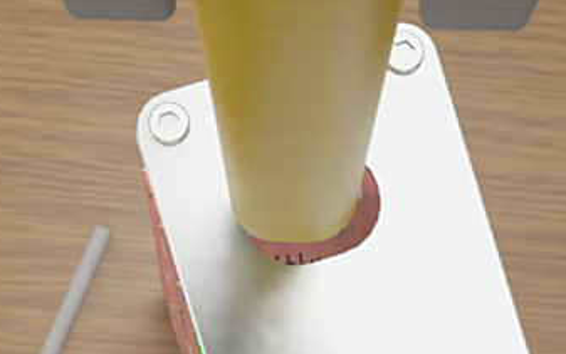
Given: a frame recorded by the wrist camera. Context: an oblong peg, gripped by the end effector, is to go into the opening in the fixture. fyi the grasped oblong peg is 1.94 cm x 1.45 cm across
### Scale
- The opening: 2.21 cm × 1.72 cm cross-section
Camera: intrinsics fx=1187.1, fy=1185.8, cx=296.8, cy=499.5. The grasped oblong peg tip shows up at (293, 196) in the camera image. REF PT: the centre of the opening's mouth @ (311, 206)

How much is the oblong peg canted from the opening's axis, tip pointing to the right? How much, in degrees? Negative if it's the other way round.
0
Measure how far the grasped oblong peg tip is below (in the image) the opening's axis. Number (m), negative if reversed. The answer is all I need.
-0.0003
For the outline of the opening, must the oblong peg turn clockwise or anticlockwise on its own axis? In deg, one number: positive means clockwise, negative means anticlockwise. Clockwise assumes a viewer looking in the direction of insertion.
-18
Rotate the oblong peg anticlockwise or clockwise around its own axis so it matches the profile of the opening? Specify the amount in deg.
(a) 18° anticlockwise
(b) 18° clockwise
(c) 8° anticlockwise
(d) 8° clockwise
a
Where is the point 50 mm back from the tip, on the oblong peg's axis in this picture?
(295, 80)
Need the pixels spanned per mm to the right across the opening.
6.4
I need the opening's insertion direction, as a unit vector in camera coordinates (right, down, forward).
[-0.01, 0.00, 1.00]
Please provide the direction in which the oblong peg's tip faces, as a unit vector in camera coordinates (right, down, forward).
[-0.01, 0.00, 1.00]
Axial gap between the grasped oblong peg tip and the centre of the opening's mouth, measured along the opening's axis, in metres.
Can't tell exactly from nearly end-on: roughly 0.0000 to 0.0090 m. A look from the side would settle it.
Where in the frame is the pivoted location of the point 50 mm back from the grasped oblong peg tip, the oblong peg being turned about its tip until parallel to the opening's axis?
(295, 80)
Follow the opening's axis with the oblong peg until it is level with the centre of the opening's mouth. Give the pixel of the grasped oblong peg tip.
(293, 204)
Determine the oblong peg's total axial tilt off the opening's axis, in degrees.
0°
